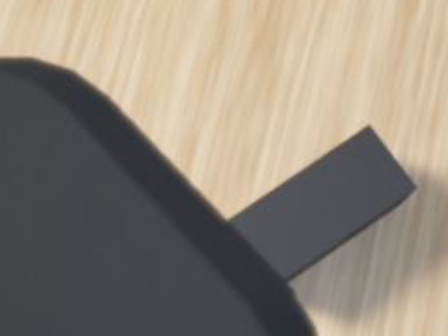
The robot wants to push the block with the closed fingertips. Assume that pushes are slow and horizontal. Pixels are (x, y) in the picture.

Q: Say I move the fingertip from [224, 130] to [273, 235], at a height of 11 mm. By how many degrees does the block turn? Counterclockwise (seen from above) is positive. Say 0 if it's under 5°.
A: 32
